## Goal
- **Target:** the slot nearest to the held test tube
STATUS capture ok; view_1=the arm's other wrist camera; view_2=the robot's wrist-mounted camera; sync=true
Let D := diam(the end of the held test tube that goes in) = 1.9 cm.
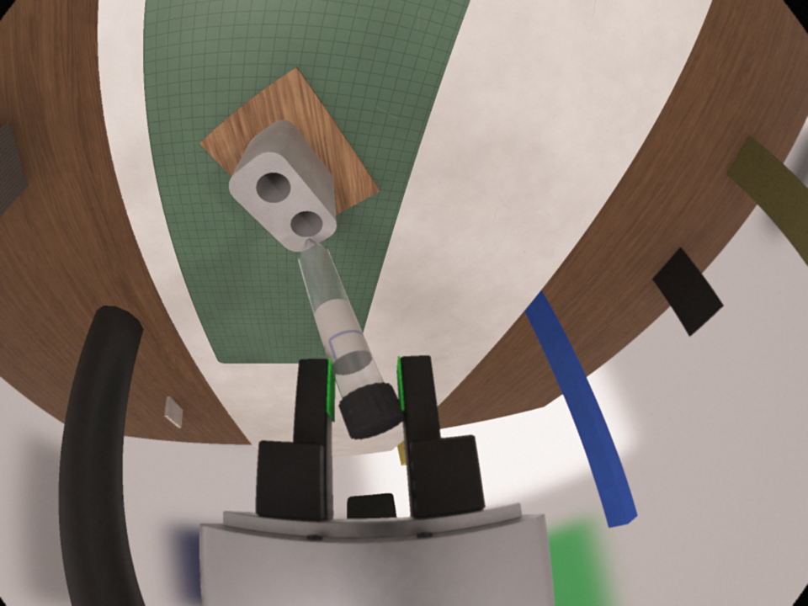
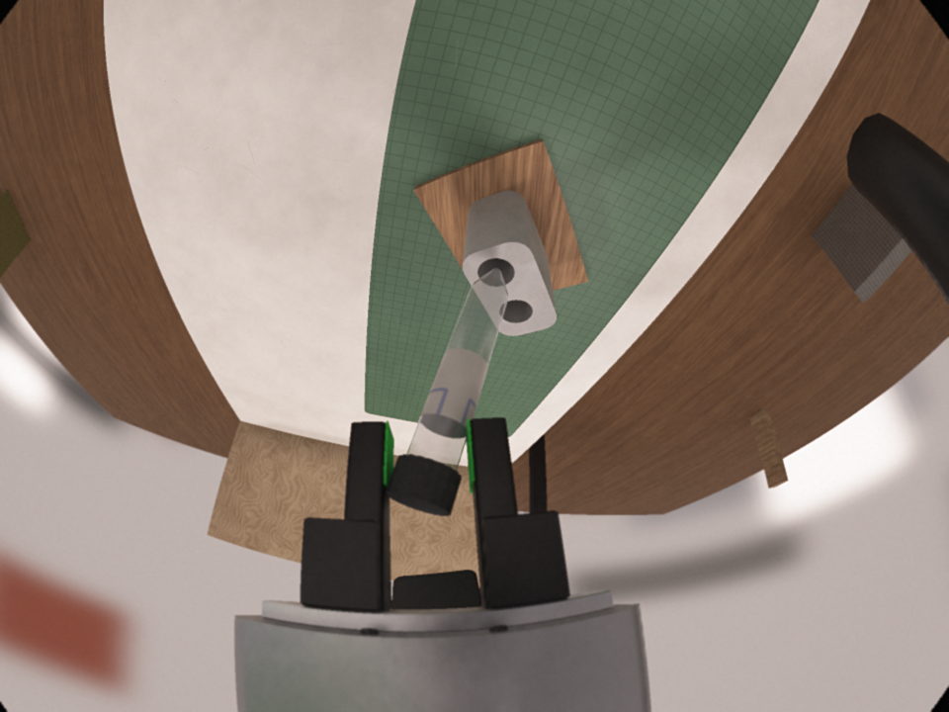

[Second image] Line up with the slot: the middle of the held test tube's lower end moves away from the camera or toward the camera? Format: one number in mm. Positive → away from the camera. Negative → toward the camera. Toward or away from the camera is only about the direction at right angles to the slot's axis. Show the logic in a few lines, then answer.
The second image: leading end at (496, 271), slot at (496, 272)
The first image: leading end at (308, 241), slot at (306, 224)
Let g be the gap along the axis, d the offset away from the second image's camera, and s the offset to the right in the second image
s ≈ 0.3 mm
In the second image it looks -0.5 mm out along the axis: 0.64 g + 0.77 d = -0.5
In the first image it looks 10.5 mm out along the axis: 0.59 g - 0.77 d + 0.23 s = 10.5
Solving: g = 8.1 mm, d = -7.4 mm
=> 7.4

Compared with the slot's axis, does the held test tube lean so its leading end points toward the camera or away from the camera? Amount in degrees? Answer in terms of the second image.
0°

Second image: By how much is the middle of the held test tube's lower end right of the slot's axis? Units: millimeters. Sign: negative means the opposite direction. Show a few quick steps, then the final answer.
Leading end at (496, 271), slot at (496, 272)
Gap along the axis ≈ 8.0 mm
Pushed straight in, it lands at (496, 262)
Its miss has a component of 0.6 px right
Scale that way ≈ 1.84 px/mm
Offset = 0.6 / 1.84 = 0.3 mm
=> 0.3

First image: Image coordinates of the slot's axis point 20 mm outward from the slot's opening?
(305, 244)

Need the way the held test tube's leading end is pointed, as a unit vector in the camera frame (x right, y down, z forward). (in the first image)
[-0.40, -0.73, 0.56]

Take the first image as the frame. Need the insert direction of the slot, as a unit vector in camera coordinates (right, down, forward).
[-0.19, -0.79, 0.59]

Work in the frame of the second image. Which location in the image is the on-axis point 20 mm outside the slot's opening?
(496, 297)

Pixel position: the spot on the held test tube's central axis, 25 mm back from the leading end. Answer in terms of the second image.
(485, 304)

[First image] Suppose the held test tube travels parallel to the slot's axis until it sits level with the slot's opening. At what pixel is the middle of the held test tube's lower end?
(309, 233)

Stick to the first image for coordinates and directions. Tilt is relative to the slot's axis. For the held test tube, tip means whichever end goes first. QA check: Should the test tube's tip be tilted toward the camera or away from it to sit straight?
The tip should be tilted 4° toward the camera.

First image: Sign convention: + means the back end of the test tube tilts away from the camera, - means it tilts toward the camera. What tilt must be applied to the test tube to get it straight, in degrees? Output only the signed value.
+4
